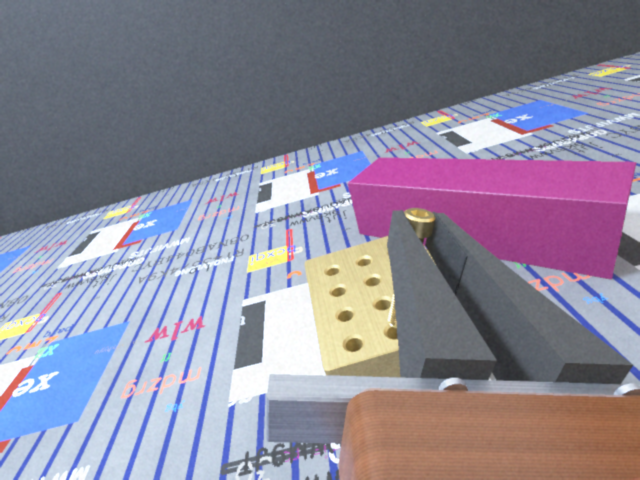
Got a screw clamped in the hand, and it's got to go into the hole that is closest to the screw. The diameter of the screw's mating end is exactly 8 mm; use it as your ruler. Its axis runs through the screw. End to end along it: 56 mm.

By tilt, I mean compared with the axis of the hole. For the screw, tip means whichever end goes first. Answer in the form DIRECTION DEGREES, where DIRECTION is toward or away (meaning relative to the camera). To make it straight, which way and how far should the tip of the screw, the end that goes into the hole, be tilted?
away 4
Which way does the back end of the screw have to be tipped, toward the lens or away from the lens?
Toward the lens
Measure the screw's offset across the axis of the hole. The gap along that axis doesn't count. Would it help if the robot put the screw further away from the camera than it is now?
Yes
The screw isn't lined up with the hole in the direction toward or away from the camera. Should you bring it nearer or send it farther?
Farther
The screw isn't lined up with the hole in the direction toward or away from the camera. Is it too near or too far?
Too near
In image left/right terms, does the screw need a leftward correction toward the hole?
Yes
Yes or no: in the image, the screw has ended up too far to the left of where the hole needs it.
No
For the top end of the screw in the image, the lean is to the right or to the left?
right
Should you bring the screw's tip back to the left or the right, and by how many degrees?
The right, 18°
